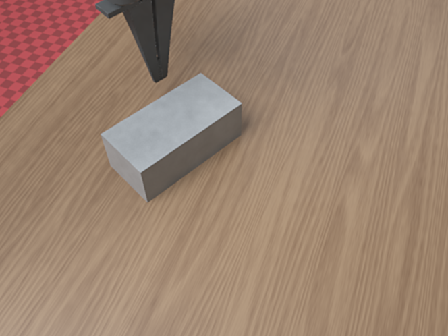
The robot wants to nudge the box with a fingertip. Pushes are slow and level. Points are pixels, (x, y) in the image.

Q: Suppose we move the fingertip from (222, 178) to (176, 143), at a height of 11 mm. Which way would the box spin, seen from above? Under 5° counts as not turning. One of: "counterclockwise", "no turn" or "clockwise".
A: no turn
